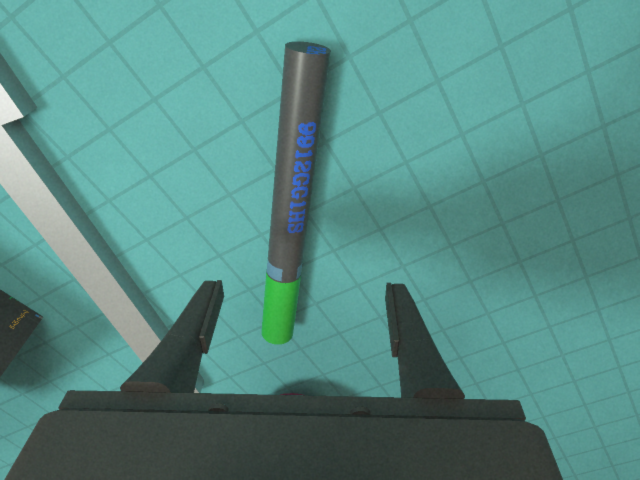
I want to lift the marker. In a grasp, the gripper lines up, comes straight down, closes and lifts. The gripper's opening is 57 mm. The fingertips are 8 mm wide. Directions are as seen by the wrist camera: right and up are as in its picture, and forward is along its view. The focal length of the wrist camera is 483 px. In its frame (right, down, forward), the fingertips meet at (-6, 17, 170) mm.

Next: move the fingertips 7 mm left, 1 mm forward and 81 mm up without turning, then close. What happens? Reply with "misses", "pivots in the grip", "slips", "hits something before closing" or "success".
success

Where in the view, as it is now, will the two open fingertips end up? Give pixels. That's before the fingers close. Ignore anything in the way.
(204, 60) and (365, 60)

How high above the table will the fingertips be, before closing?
7 mm
